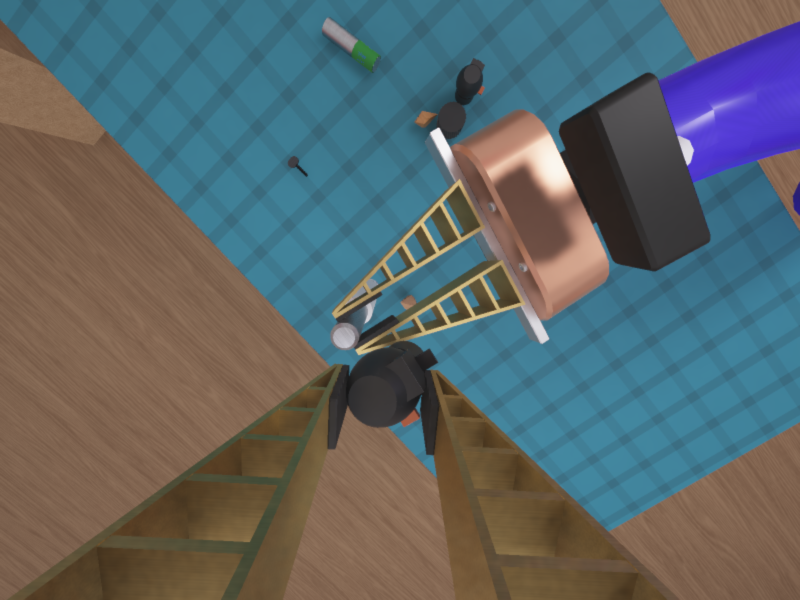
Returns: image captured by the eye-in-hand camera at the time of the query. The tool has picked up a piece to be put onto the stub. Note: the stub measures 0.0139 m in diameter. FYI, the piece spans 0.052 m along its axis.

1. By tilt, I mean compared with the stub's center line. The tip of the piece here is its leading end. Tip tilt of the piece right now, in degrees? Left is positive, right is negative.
-15°
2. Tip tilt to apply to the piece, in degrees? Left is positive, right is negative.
+15°
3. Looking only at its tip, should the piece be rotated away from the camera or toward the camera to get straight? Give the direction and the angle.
Toward the camera, 6°
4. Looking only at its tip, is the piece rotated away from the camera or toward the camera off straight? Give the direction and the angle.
Away from the camera, 6°
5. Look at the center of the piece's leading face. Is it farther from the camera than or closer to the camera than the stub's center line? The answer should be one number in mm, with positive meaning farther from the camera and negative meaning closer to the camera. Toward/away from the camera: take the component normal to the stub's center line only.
5
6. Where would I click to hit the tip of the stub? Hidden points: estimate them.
[344, 337]
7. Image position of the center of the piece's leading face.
[404, 362]
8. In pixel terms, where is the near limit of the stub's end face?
[345, 327]
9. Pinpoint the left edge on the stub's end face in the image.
[333, 335]
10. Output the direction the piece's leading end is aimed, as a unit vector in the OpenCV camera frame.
[0.22, -0.04, 0.97]
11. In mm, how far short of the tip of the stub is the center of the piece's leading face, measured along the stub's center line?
4 mm
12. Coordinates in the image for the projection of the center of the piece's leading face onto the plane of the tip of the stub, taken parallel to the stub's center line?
[404, 359]
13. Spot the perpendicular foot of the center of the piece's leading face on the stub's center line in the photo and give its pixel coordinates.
[342, 340]
